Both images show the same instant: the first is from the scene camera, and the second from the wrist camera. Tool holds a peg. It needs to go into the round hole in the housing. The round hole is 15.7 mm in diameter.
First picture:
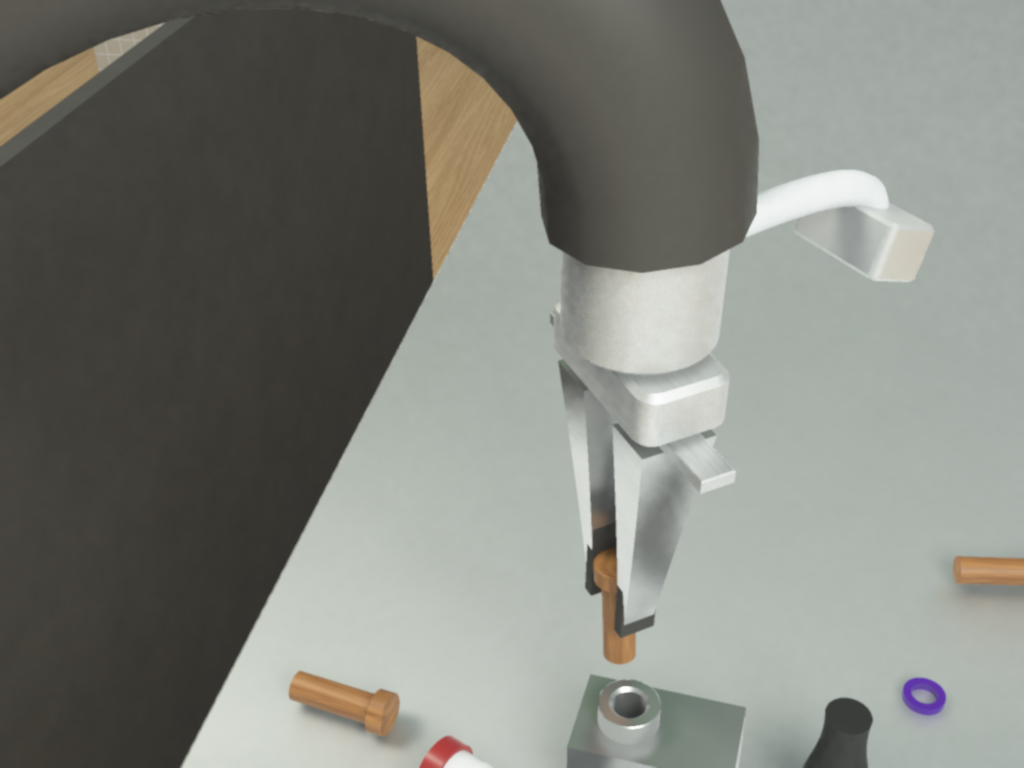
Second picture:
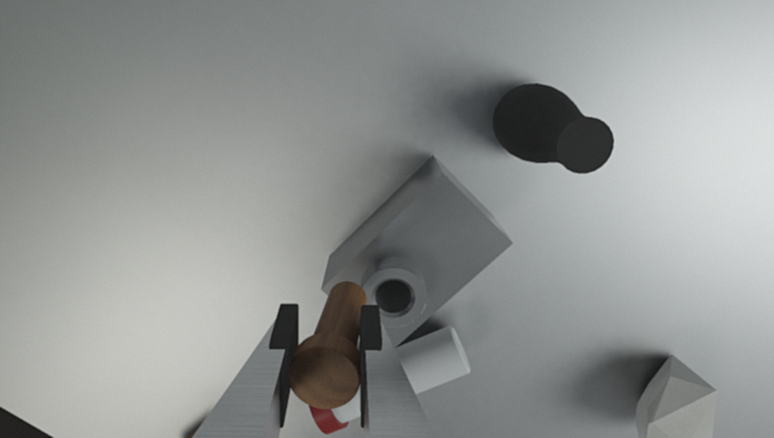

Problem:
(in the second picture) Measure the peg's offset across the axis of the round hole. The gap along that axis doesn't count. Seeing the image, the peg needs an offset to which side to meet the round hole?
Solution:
The right

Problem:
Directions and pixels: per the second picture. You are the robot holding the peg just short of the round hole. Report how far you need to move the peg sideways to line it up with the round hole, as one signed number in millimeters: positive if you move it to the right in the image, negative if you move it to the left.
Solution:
+18.7 mm

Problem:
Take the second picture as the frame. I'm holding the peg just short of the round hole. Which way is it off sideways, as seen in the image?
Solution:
Left.

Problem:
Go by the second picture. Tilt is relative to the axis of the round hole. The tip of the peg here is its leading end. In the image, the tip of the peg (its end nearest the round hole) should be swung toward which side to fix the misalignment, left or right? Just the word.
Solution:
left

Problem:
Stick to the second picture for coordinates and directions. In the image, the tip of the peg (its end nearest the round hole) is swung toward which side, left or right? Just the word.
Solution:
right

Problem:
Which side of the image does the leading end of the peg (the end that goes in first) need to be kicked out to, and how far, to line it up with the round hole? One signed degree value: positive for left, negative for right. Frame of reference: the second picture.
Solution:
4.4°

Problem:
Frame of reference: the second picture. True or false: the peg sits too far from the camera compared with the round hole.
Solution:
False

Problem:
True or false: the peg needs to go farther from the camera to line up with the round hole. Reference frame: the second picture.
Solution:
True
